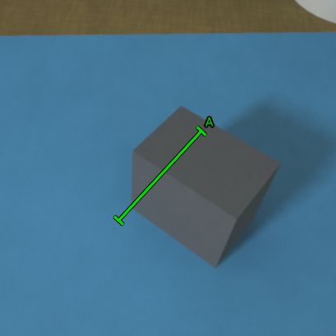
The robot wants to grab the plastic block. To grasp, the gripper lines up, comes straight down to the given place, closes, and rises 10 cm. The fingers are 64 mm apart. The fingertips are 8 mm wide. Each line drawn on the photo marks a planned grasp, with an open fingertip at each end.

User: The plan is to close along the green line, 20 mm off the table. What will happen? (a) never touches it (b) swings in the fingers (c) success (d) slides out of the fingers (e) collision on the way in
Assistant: c
